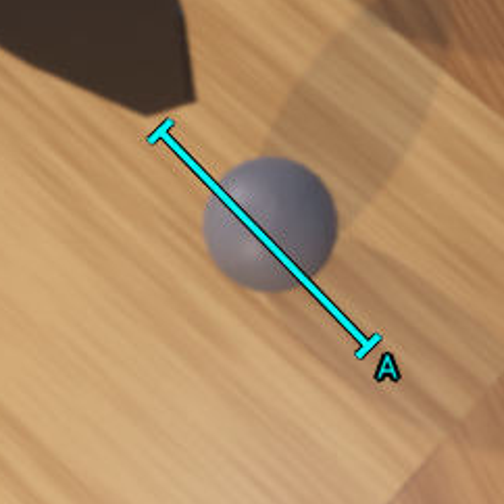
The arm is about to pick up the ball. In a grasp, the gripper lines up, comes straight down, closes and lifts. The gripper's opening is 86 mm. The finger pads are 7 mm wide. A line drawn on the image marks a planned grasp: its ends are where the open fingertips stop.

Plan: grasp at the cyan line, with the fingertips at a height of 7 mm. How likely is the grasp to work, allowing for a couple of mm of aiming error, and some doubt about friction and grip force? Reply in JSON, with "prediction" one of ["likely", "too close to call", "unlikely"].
{"prediction": "likely"}
